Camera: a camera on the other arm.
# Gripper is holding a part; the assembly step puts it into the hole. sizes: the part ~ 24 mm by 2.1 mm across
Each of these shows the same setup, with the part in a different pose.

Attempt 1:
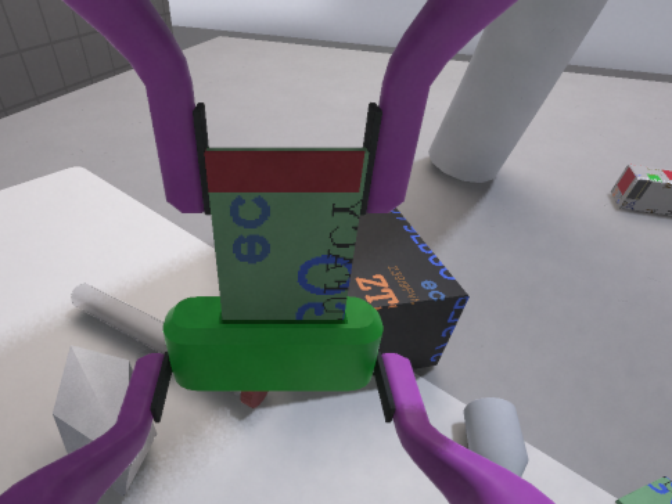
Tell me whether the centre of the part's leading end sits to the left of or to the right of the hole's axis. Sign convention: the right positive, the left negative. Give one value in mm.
0.0

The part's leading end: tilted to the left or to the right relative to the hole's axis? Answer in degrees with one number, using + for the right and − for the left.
0

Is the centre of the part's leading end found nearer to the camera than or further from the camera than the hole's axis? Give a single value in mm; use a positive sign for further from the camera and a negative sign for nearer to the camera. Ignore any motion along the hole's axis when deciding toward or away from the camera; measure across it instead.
0.0
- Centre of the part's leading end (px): x=283, y=317
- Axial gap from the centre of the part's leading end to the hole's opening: 0.2 mm

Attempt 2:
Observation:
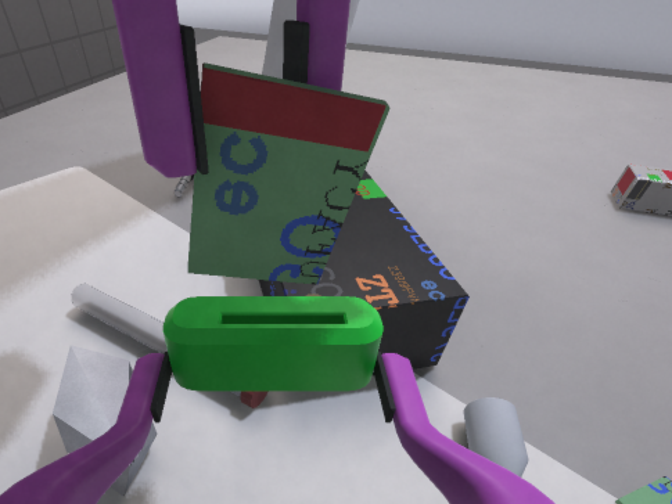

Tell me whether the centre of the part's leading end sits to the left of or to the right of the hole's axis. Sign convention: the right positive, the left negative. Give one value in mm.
-5.4

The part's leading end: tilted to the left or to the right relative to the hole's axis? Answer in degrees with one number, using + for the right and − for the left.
-12

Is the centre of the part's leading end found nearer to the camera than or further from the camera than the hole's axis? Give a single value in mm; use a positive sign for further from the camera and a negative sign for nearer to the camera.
-0.2
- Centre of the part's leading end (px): x=254, y=276
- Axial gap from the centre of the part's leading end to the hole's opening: 10.1 mm

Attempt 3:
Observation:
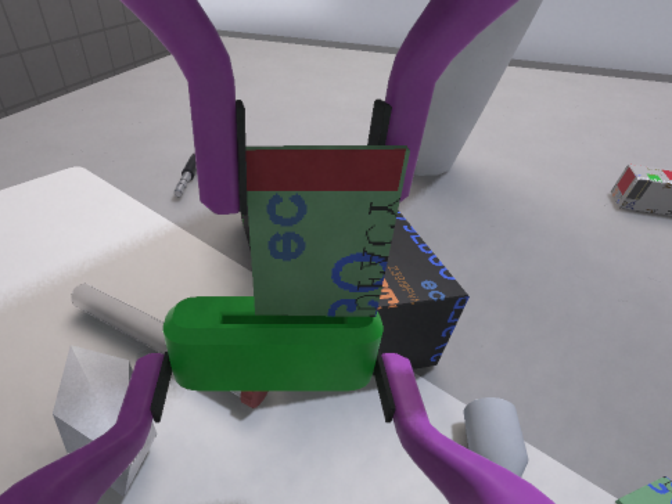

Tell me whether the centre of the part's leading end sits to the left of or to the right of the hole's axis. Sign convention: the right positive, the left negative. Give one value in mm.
6.3

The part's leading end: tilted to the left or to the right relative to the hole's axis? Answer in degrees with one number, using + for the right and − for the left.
1

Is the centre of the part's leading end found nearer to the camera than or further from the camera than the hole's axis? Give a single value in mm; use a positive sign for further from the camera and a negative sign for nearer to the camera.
1.5
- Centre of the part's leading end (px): x=314, y=313
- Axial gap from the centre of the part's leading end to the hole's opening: 0.4 mm

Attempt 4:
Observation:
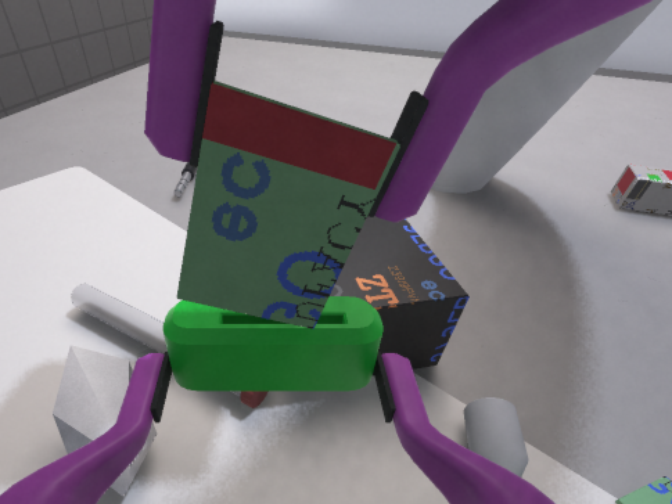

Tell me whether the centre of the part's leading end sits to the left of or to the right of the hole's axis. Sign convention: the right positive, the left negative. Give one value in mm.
-6.6

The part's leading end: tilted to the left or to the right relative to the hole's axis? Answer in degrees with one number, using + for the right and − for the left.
-16

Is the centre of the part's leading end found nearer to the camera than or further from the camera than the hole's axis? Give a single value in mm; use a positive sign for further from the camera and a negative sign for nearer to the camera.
-7.8
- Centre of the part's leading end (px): x=247, y=311
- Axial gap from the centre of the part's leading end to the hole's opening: 8.0 mm
